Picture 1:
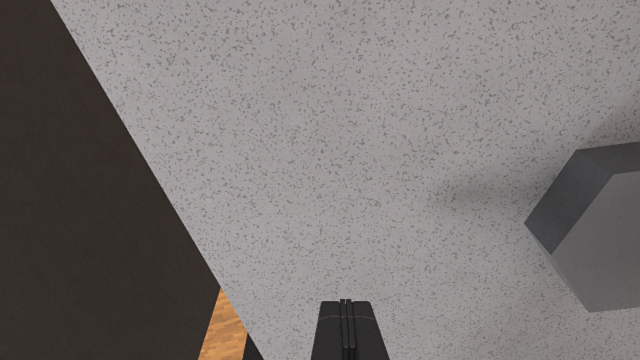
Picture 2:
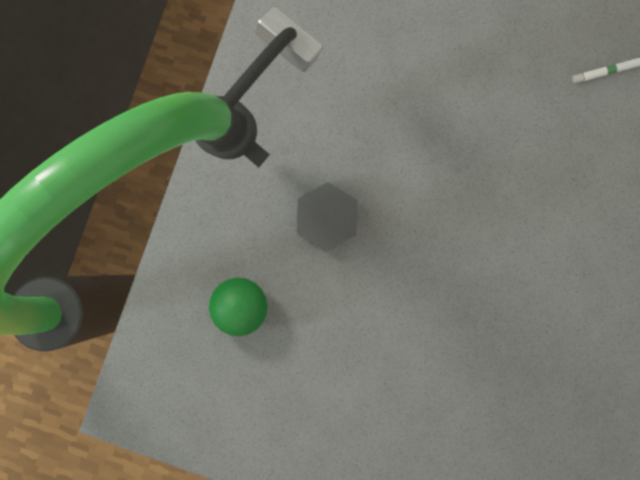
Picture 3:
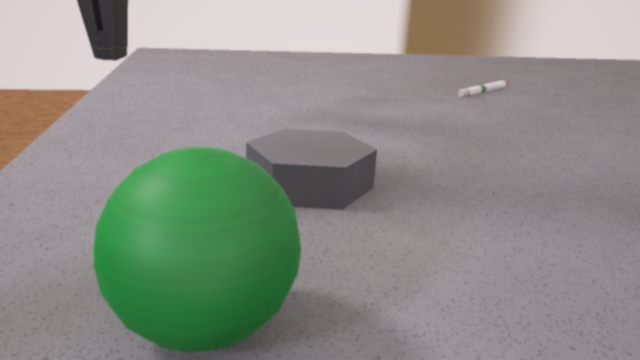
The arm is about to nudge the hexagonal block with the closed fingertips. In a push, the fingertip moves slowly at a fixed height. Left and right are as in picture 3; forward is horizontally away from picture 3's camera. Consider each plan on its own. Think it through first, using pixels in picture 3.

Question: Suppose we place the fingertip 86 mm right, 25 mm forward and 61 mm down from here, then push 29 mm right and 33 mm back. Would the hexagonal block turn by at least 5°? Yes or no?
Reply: Center of mass: (310, 165)
Path: (252, 144) to (289, 161)
Looking along the push, its line passes 1 mm left of the center of mass.
That leaves almost no lever to turn it.
Answer: No

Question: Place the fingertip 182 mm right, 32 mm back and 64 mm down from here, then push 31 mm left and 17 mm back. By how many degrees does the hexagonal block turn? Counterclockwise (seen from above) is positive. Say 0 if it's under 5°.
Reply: Center of mass: (310, 165)
Path: (392, 183) to (345, 191)
Looking along the push, its line passes 31 mm left of the center of mass.
Pushing on the left turns it clockwise.
Answer: -24

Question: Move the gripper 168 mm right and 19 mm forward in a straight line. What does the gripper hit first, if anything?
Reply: Path of the gripper's tip: (111, 58) to (371, 66)
Height above the table: 70 mm to 70 mm
Nothing is in the way.
Answer: Nothing

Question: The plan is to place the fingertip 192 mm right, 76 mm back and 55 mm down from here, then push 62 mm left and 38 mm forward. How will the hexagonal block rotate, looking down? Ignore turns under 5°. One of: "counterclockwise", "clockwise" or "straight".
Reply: Center of mass: (310, 165)
Path: (424, 199) to (311, 170)
Looking along the push, its line passes 11 mm left of the center of mass.
Pushing on the left turns it clockwise.
Answer: clockwise

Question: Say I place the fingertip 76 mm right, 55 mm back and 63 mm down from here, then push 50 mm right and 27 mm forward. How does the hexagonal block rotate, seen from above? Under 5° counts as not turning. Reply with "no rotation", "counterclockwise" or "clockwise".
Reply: Center of mass: (310, 165)
Path: (217, 187) to (303, 174)
The line of the push goes through the center of mass.
That leaves almost no lever to turn it.
Answer: no rotation
